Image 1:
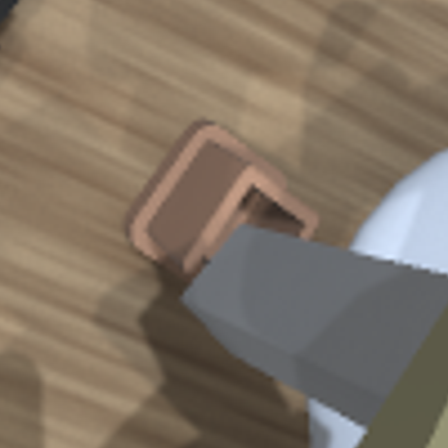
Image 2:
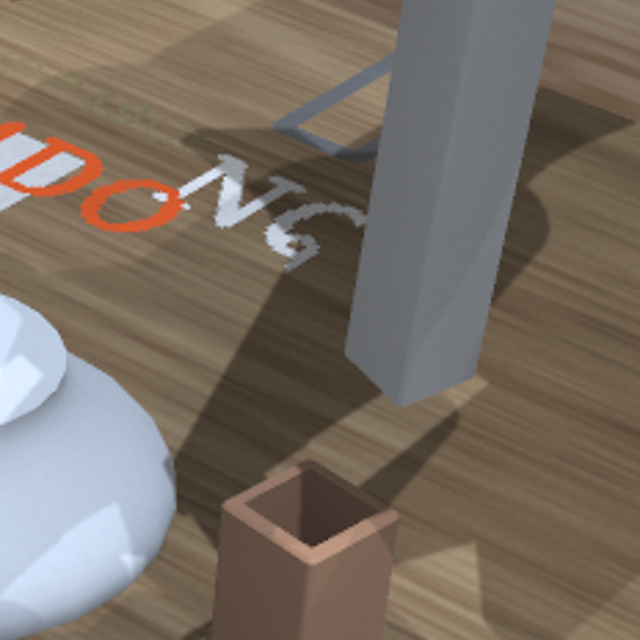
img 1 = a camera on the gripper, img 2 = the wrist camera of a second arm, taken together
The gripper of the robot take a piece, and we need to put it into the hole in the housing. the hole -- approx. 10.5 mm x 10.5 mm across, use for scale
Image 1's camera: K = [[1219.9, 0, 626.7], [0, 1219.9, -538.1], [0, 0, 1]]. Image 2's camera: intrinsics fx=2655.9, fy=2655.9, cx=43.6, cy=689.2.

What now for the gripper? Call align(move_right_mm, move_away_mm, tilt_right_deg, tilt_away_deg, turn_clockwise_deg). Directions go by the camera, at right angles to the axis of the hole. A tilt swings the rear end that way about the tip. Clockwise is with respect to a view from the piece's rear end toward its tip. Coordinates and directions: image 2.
align(-8.4, 1.2, -2, 9, -9)
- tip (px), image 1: [239, 288]
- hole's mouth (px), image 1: [254, 242]
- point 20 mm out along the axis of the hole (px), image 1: [304, 281]
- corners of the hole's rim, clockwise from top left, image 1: [251, 183], [306, 224], [258, 302], [200, 261]
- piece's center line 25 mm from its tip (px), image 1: [301, 313]
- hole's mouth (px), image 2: [310, 507]
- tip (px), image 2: [409, 363]
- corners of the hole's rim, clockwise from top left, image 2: [242, 503], [310, 468], [379, 511], [311, 548]
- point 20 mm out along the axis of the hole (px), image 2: [328, 351]
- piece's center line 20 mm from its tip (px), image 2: [438, 209]
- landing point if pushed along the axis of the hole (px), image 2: [387, 522]
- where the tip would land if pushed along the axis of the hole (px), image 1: [193, 247]
